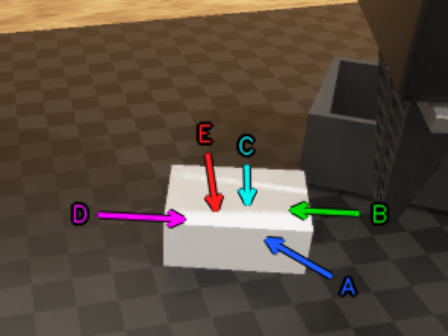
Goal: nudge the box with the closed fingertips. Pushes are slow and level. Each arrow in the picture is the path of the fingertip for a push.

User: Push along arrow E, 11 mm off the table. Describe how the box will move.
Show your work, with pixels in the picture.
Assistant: The push goes from (207, 154) to (215, 208).
In the picture, it goes mostly down.
The center of mass is at (235, 217).
The push's line passes left of the center of mass.
Pushing down, left of the center of mass, turns it counterclockwise.
Answer: It slides, and turns counterclockwise by about 10° (seen from above).
